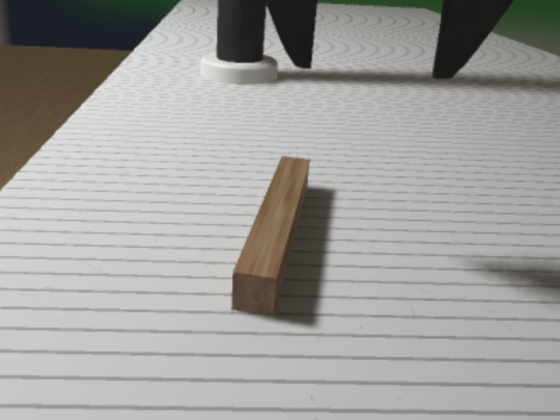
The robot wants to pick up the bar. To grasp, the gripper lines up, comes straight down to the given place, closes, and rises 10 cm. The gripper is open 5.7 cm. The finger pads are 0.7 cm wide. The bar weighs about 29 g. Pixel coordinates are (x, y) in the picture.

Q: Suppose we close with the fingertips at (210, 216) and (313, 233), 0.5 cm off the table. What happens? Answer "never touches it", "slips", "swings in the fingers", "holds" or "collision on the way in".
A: holds
